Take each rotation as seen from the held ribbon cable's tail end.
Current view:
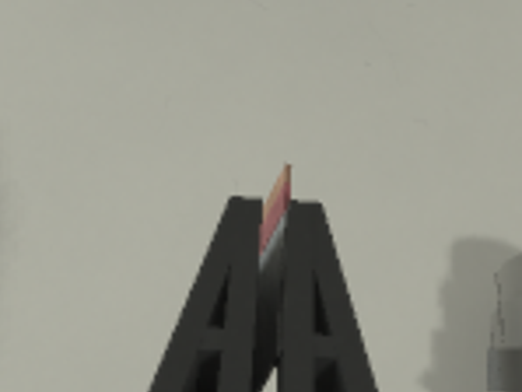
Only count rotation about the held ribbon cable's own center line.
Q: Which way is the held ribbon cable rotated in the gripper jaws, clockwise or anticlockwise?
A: clockwise
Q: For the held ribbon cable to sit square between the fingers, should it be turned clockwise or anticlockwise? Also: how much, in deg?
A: anticlockwise, 20°
